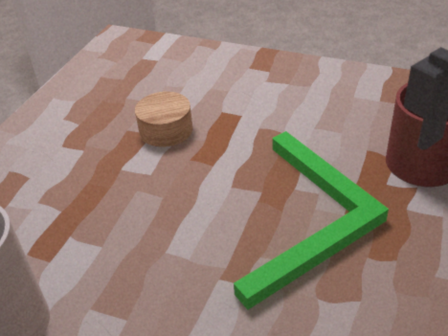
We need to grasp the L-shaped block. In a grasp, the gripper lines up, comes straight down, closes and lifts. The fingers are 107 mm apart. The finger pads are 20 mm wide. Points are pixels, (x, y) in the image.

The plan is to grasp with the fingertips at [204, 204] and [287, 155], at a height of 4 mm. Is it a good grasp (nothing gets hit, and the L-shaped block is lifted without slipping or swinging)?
No.
